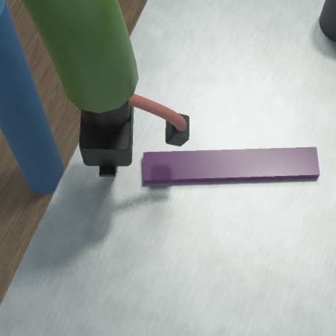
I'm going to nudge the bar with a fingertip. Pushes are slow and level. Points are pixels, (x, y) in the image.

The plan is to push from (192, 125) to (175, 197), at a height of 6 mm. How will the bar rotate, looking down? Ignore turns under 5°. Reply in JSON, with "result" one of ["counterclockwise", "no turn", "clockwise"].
{"result": "counterclockwise"}
